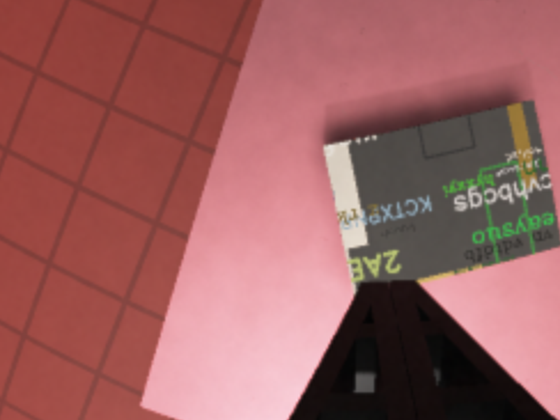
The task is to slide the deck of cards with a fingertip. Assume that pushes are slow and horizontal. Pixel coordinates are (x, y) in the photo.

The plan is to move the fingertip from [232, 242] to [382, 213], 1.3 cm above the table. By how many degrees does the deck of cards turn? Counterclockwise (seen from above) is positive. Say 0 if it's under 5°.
0

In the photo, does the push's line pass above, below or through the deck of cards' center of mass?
Through it

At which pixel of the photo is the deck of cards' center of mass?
[443, 197]
